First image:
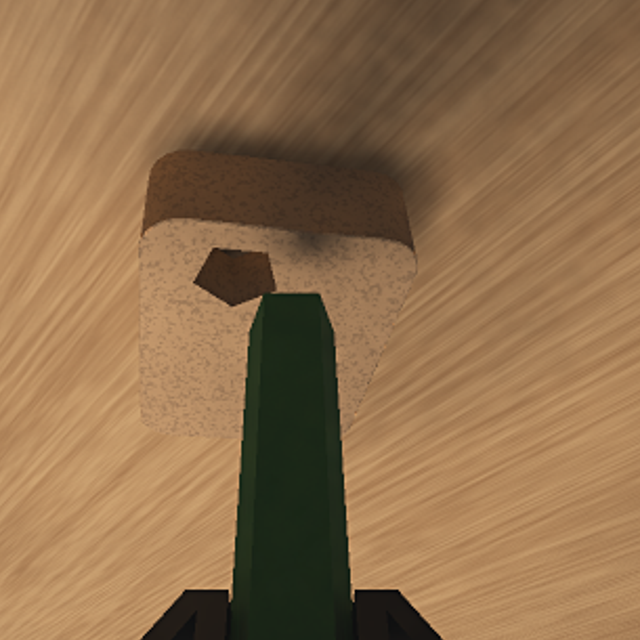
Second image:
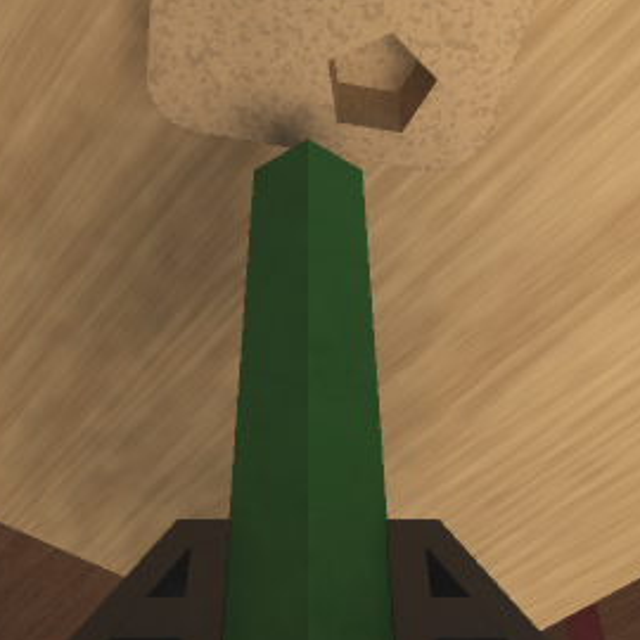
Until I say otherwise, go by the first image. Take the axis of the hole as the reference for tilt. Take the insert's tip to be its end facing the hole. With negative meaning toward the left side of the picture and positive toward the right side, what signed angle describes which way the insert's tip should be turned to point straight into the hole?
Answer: -2°
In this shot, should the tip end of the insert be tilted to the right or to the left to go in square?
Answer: It should be tilted to the left.
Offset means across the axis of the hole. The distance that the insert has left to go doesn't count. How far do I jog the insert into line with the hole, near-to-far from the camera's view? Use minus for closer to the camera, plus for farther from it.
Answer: +6.7 mm
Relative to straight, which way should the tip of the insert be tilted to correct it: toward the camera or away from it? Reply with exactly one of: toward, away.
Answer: toward
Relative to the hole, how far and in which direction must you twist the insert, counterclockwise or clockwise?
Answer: Twist it 9° clockwise.
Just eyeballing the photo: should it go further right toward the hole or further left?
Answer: It should go further left.
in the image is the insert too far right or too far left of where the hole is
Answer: too far right
